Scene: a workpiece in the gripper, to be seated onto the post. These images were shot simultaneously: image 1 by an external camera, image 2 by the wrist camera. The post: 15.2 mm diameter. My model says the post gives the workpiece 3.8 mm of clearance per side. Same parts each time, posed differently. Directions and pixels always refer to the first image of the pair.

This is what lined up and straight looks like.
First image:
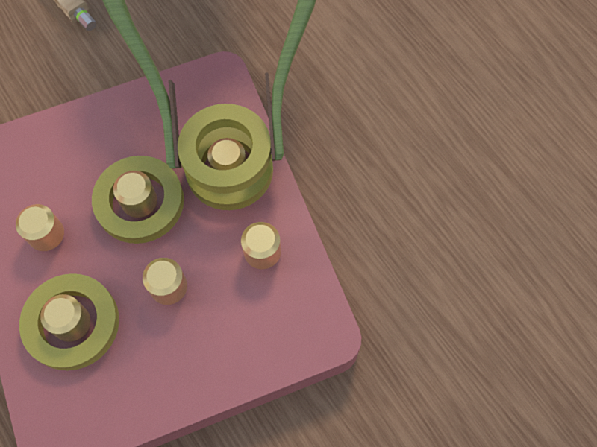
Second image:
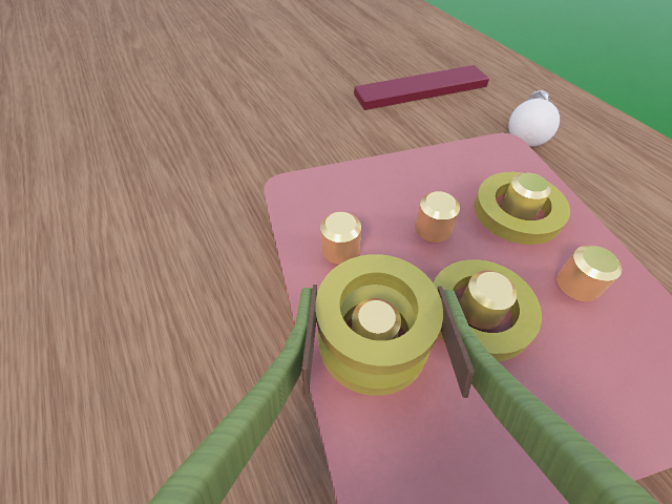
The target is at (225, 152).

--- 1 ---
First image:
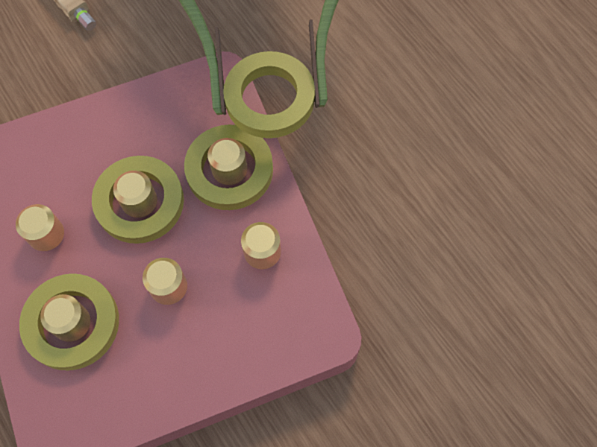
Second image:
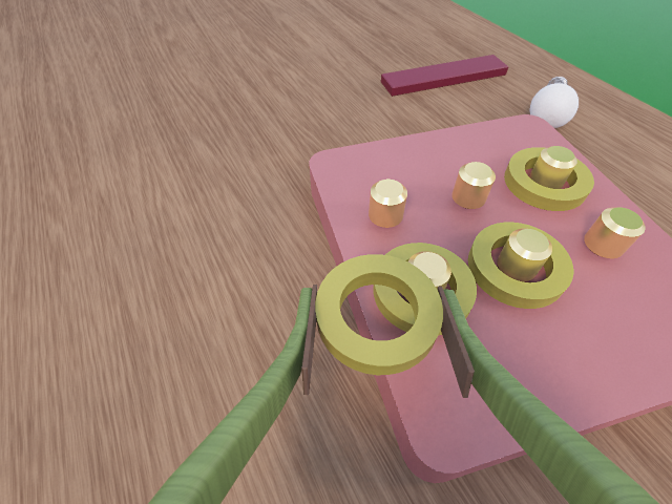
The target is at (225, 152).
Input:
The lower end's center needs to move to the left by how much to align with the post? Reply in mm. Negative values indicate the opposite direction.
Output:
21.1
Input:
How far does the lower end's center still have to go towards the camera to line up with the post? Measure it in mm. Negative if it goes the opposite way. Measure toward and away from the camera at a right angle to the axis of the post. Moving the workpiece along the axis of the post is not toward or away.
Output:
20.2
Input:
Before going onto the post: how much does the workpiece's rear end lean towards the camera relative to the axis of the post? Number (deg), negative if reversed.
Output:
0.0
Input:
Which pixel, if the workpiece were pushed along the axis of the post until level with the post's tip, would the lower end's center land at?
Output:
(270, 102)
